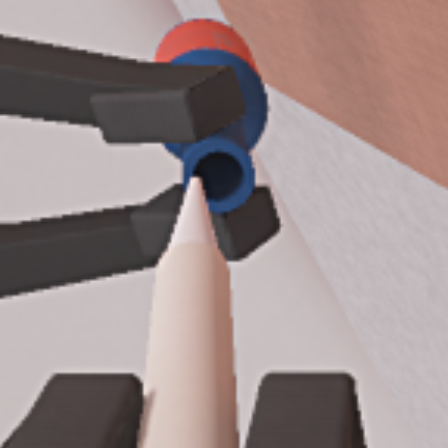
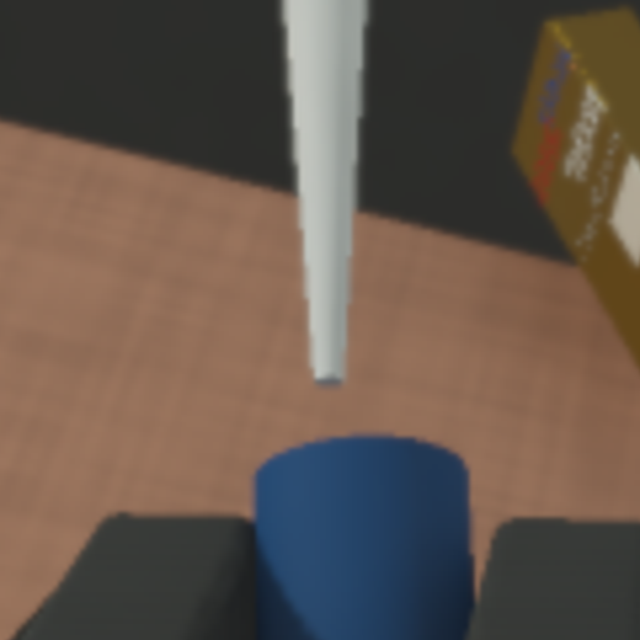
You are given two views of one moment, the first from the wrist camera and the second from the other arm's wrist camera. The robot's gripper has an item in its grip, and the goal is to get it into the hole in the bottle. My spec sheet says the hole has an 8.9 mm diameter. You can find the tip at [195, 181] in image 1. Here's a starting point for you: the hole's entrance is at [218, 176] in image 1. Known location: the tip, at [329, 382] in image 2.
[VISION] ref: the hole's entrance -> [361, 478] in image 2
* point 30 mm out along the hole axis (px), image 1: [224, 216]
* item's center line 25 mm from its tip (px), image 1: [194, 220]
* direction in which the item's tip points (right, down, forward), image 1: [-0.11, -0.32, 0.94]
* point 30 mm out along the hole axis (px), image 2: [345, 49]
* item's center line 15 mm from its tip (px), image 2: [326, 157]
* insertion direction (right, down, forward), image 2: [0.09, 0.90, -0.43]
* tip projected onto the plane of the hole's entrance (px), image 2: [331, 455]
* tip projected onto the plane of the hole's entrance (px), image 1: [195, 176]

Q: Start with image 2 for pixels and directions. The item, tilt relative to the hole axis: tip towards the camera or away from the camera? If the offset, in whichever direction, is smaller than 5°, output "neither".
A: neither

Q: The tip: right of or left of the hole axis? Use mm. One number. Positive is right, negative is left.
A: -2

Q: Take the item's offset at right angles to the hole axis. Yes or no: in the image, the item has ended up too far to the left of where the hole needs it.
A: Yes

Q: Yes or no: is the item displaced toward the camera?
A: Yes

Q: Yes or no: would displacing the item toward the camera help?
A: No

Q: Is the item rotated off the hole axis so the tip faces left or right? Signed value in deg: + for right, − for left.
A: -1

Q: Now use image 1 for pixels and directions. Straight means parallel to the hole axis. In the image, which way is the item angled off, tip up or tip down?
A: Tip up

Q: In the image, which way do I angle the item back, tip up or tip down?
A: Tip down
